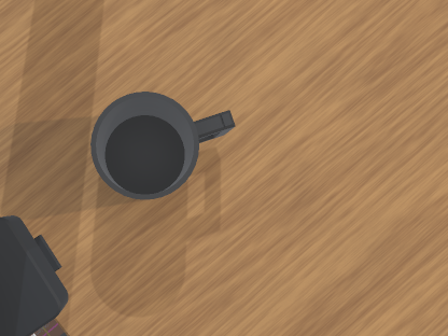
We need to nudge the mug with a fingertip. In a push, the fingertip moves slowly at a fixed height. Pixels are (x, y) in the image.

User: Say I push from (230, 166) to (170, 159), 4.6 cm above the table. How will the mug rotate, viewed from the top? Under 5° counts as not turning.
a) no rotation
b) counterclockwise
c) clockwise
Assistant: c
